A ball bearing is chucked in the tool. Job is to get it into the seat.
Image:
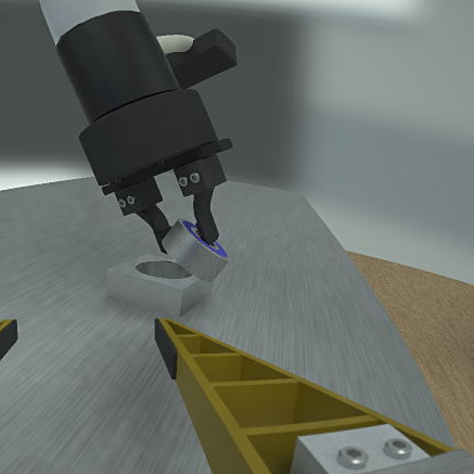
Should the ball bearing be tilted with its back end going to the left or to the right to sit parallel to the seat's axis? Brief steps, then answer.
Leading end at (187,260)
10 mm back along its center line: (197,248)
If it were straight, that would be at (189,244)
The difference has a component of 8.3 px to the right
At about 1.63 px/mm, that's 8.3 / 1.63 = 5.1 mm
Its back end leans asin(5.1 / 10) = 31° that way, so its leading end points to the left
Answer: Left

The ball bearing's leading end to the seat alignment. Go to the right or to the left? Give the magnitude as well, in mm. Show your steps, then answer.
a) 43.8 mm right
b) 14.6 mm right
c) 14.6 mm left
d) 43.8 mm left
Leading end at (187,260), seat at (164,268)
Gap along the axis ≈ 16.9 mm
Pushed straight in, it lands at (184,286)
Its miss has a component of 21.8 px to the right
Scale that way ≈ 1.49 px/mm
Offset = 21.8 / 1.49 = 14.6 mm
Answer: c
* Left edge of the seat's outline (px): (135,265)
